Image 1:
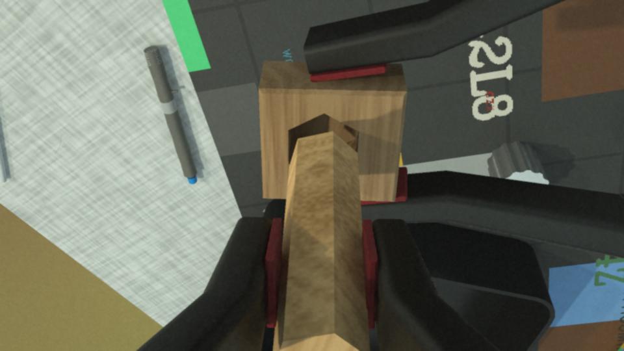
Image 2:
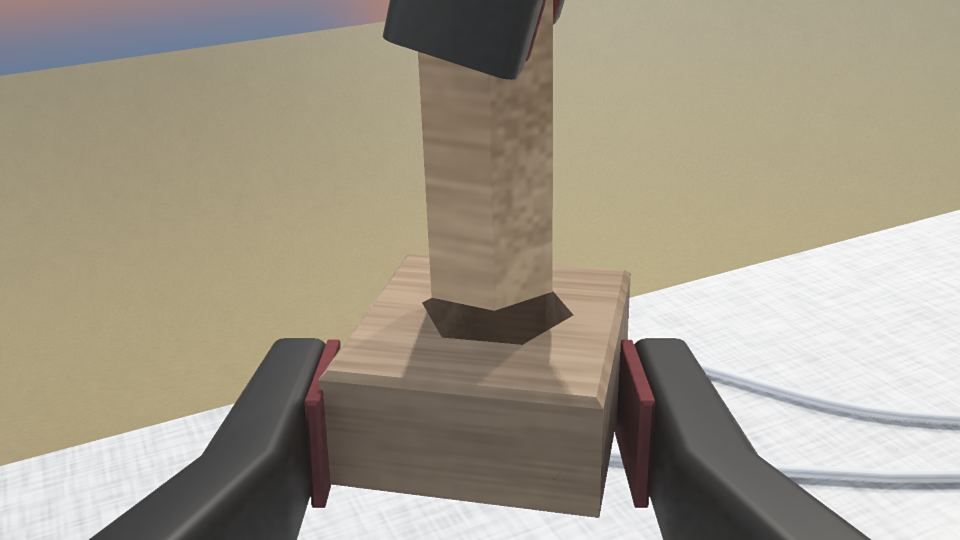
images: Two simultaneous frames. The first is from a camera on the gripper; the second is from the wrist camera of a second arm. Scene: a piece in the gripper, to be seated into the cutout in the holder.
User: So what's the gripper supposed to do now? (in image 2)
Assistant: Turn the piece 14° counterclockwise, as seen from its tail end. Then slide it straight in.
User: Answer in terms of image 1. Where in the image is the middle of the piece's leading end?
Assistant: x=323, y=160
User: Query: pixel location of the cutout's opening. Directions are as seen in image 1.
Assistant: x=323, y=148
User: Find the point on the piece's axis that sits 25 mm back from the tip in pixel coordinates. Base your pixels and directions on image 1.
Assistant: x=322, y=225
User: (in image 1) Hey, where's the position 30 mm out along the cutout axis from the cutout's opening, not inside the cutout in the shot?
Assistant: x=321, y=224
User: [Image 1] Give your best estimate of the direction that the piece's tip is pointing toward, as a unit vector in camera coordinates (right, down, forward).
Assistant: [0.02, -0.59, 0.81]
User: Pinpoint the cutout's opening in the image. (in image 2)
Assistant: x=496, y=308
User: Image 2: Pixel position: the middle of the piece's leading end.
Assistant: x=490, y=279
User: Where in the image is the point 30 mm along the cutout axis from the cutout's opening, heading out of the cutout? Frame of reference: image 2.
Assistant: x=492, y=83
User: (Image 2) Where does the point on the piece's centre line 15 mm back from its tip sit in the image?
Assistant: x=487, y=169
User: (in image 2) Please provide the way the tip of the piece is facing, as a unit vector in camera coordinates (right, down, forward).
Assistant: [0.03, 0.91, 0.42]
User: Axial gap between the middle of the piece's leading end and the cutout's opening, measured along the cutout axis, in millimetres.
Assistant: 4.2 mm
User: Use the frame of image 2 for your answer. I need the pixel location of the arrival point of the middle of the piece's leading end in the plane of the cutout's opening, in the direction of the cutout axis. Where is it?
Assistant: x=490, y=308
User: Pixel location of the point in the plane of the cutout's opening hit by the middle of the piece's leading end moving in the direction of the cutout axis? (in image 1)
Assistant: x=323, y=150
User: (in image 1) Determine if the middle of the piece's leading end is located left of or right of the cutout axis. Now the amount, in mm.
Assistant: 0.1 mm right
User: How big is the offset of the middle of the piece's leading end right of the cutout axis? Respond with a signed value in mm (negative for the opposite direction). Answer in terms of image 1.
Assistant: 0.1
